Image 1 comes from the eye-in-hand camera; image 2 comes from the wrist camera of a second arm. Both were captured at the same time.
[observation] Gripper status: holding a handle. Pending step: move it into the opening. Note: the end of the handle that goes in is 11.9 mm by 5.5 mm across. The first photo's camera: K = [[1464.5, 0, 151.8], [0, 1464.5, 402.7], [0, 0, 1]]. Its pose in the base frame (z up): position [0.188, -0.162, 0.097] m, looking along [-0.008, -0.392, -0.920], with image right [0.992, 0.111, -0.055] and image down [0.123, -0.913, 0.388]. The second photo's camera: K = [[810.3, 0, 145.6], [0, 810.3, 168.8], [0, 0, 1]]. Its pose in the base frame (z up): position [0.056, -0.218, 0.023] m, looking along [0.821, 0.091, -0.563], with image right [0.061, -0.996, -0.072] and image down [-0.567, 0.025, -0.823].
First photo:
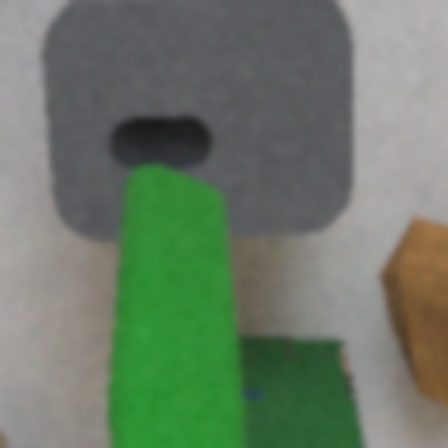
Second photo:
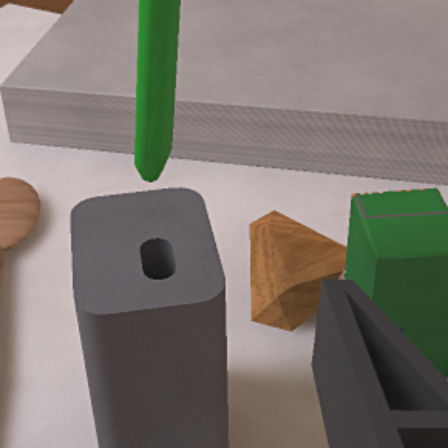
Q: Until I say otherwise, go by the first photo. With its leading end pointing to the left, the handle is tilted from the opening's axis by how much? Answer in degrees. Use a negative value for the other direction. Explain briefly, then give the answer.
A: Leading end at (175, 186)
50 mm back along its center line: (176, 395)
If it were straight, that would be at (150, 337)
The difference has a component of 25.9 px to the right
At about 11.9 px/mm, that's 25.9 / 11.9 = 2.2 mm
Its rear end leans asin(2.2 / 50) = 3° that way, so its leading end points to the left
=> 3

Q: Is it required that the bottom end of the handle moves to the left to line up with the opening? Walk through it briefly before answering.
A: Leading end at (175, 186), opening at (160, 143)
Gap along the axis ≈ 19.7 mm
Pushed straight in, it lands at (181, 147)
Its miss has a component of 21.0 px to the right
Scale that way ≈ 7.87 px/mm
Offset = 21.0 / 7.87 = 2.7 mm
=> yes

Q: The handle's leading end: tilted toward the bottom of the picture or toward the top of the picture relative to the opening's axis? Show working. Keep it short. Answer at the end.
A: Leading end at (175, 186)
50 mm back along its center line: (176, 395)
If it were straight, that would be at (150, 337)
The difference has a component of 58.9 px toward the bottom of the picture
At about 11.09 px/mm, that's 58.9 / 11.09 = 5.3 mm
Its rear end leans asin(5.3 / 50) = 6° that way, so its leading end points toward the top of the picture
=> up

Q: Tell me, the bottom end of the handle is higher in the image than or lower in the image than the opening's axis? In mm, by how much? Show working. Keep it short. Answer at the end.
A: Leading end at (175, 186), opening at (160, 143)
Gap along the axis ≈ 19.7 mm
Pushed straight in, it lands at (181, 147)
Its miss has a component of 3.6 px toward the bottom of the picture
Scale that way ≈ 7.79 px/mm
Offset = 3.6 / 7.79 = 0.5 mm
=> 0.5 mm lower

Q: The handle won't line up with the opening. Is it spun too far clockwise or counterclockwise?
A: It's spun 23° too far clockwise.

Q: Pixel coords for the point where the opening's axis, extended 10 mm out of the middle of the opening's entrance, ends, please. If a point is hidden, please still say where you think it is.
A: (156, 162)

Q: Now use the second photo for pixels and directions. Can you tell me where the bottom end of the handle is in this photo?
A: (152, 172)

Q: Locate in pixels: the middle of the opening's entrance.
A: (157, 258)

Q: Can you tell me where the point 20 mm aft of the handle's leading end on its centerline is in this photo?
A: (156, 79)

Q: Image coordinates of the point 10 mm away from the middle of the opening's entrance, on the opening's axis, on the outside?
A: (154, 220)

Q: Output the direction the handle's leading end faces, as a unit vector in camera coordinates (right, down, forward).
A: [-0.03, 0.85, 0.52]

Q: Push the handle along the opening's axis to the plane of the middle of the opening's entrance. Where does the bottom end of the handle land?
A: (159, 249)

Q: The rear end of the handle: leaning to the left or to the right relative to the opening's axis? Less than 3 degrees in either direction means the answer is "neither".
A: right
